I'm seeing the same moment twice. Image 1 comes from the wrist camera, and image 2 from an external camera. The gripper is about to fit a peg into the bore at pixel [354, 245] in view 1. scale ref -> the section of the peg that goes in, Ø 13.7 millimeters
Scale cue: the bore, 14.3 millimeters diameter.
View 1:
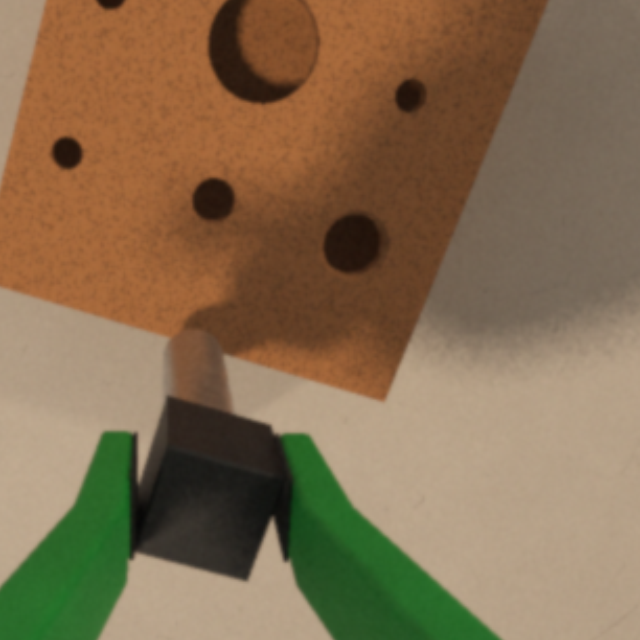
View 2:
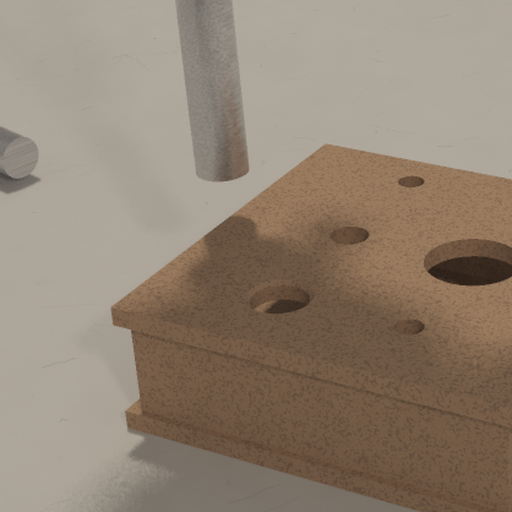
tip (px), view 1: (193, 358)
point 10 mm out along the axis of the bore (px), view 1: (364, 252)
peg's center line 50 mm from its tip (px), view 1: (201, 443)
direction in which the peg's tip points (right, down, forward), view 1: [-0.01, -0.34, 0.94]
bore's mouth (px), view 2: (279, 296)
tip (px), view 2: (222, 170)
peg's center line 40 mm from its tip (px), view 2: (205, 19)
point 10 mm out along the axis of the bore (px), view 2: (276, 259)
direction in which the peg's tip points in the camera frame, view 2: [0.04, 0.87, 0.49]
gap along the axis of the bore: 13.8 mm
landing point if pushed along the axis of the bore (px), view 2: (227, 219)
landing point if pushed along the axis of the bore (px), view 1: (190, 343)
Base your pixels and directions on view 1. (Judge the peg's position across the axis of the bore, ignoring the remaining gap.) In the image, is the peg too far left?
Yes
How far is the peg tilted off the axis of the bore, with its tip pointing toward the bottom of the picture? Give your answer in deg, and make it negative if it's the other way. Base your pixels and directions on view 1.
-1
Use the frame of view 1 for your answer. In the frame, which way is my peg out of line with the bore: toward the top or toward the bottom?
bottom
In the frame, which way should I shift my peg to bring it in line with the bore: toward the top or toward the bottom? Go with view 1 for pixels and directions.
top
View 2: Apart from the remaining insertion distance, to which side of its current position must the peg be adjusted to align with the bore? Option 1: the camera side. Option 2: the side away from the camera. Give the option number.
1
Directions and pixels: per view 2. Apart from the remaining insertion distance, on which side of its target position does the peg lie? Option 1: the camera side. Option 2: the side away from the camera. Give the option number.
2
